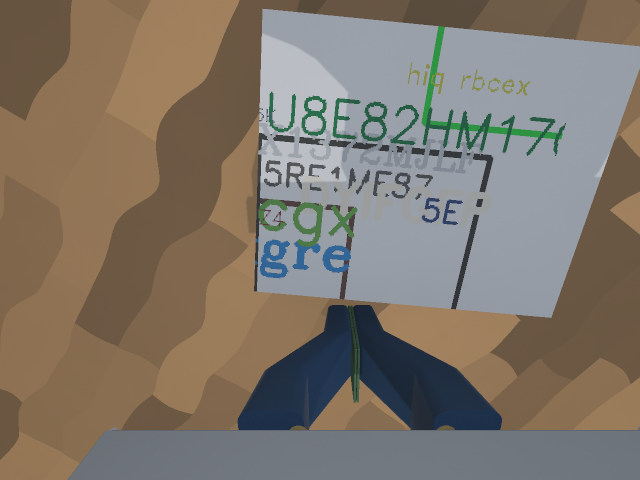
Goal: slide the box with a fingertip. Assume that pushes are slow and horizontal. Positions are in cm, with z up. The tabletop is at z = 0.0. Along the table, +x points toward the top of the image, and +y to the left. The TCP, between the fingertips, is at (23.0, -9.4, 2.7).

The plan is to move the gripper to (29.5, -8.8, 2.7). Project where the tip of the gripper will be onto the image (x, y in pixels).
(339, 178)

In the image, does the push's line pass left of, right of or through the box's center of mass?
Left of it

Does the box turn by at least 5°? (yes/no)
yes

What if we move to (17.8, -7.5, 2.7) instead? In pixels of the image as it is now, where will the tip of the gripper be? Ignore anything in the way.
(308, 419)

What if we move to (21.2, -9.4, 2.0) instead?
(347, 353)
